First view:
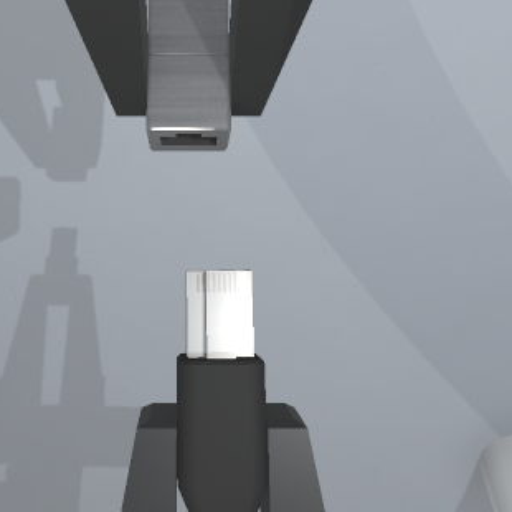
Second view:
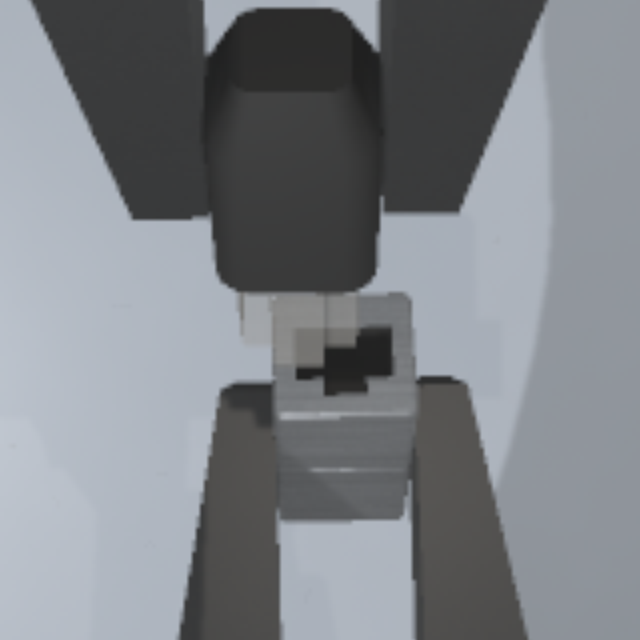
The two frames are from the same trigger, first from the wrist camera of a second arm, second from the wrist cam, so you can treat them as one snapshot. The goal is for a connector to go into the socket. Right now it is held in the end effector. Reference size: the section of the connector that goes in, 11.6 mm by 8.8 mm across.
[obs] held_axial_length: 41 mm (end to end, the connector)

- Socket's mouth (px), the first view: (188, 141)
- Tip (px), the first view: (217, 269)
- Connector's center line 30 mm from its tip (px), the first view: (220, 447)
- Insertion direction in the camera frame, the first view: [0.00, -0.95, 0.31]
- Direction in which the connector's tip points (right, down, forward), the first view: [-0.01, -0.97, 0.24]
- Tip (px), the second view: (299, 320)
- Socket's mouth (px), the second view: (343, 352)
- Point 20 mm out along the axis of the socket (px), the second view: (346, 269)
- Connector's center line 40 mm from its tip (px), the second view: (291, 56)
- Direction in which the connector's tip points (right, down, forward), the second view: [0.02, 0.58, 0.81]
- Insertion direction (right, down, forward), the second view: [0.01, 0.52, 0.86]
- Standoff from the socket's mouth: 27.6 mm
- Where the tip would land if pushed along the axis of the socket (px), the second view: (301, 432)
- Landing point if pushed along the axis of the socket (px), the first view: (215, 126)

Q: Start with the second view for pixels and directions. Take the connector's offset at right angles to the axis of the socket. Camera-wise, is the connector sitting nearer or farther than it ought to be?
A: nearer

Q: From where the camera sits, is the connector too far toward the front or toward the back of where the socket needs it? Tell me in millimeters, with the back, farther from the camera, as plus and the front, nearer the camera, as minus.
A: -10.5 mm

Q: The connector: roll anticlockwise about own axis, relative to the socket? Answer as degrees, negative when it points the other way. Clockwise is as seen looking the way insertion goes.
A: -2

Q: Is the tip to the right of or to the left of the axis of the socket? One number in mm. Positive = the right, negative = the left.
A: -4.9

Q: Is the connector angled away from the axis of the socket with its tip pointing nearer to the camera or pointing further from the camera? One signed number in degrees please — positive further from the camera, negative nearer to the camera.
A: -4
